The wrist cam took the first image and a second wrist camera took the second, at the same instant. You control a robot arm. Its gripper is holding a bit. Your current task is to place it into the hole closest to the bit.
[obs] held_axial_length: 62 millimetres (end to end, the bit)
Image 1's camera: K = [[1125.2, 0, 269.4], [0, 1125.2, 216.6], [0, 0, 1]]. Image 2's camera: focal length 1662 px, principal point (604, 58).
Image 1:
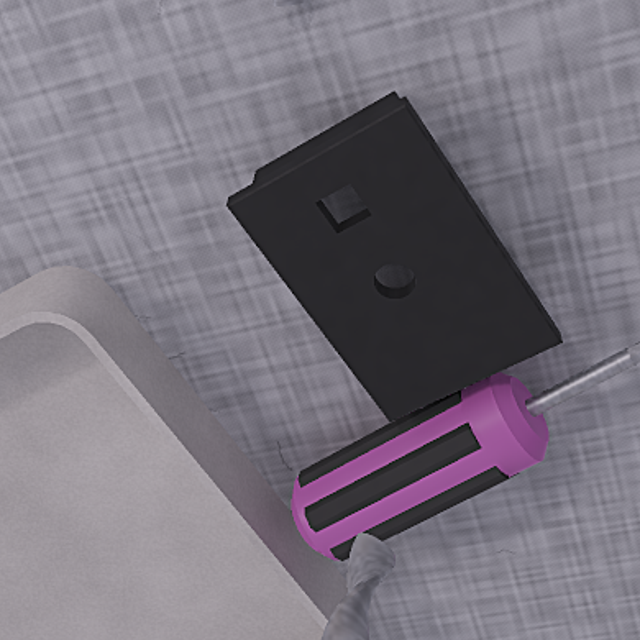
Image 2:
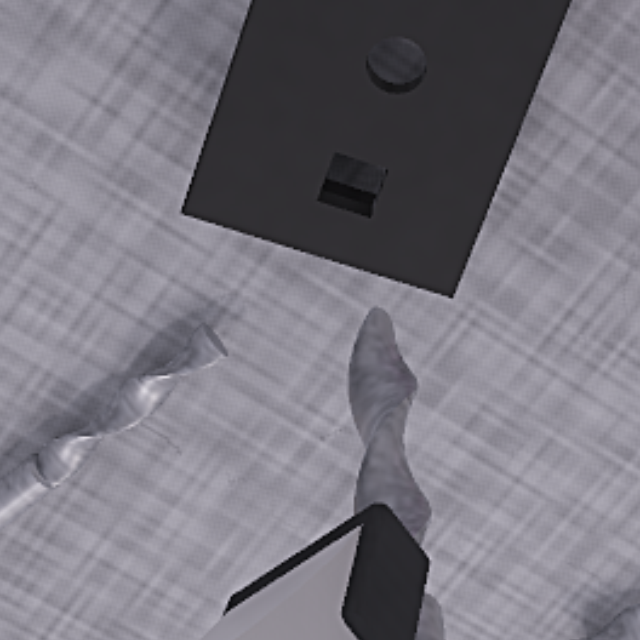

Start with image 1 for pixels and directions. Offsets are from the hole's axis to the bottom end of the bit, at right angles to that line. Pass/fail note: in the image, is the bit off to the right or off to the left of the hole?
Off to the left
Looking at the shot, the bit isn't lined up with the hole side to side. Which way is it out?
Left
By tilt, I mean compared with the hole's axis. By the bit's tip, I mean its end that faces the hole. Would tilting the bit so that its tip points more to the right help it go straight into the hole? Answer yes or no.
no
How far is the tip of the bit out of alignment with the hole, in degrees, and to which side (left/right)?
11 degrees, right
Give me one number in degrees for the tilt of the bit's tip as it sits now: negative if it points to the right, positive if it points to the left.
-11°
